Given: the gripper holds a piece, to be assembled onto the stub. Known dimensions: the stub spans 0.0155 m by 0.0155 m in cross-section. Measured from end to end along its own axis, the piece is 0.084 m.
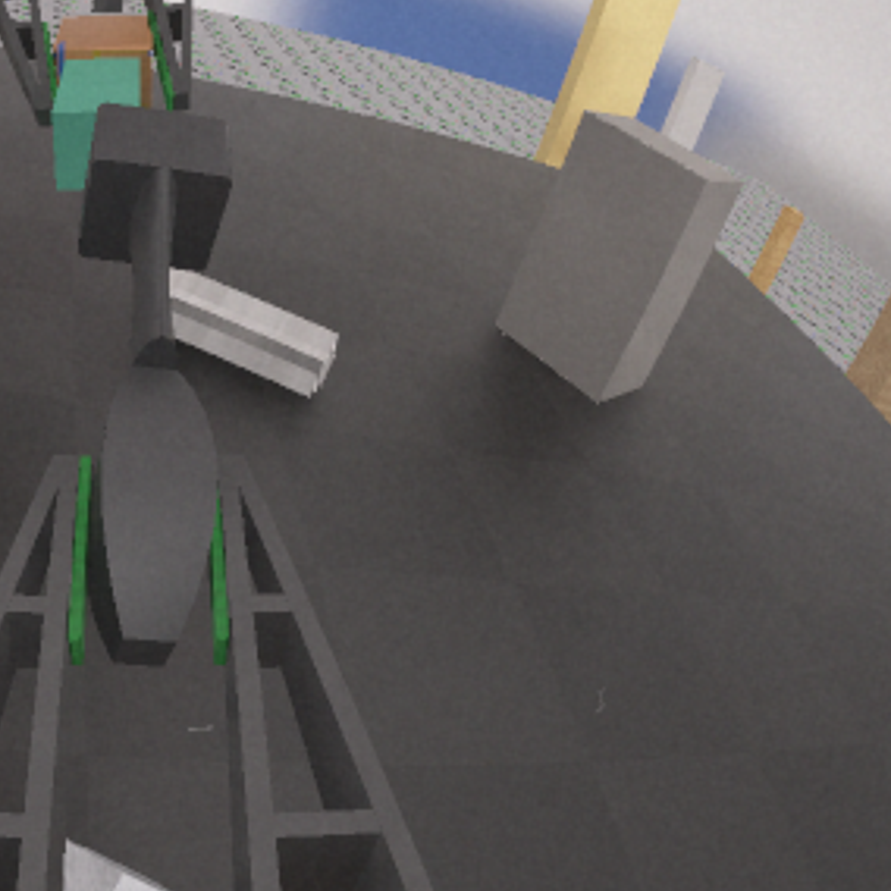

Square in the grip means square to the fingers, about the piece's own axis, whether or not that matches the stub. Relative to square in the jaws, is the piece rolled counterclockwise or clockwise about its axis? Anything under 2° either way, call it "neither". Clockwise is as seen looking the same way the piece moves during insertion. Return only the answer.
clockwise
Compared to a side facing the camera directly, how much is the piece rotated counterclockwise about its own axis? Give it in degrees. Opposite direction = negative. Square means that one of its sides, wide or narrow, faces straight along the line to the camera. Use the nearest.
-9
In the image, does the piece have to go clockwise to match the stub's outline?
No.
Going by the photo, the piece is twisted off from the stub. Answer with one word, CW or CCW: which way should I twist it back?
CCW
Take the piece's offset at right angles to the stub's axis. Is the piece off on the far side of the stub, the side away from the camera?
No
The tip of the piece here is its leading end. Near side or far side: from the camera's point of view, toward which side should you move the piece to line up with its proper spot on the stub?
Far side
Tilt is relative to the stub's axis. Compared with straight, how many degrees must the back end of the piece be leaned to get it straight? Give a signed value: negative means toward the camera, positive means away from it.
-16°
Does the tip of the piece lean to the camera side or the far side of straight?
It leans to the camera side, by 16°.
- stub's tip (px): (96, 150)
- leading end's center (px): (153, 159)
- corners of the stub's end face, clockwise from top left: (51, 112), (138, 111), (139, 188), (56, 189)
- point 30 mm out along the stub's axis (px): (87, 224)
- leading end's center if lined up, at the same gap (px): (91, 192)
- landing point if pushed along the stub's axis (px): (152, 120)
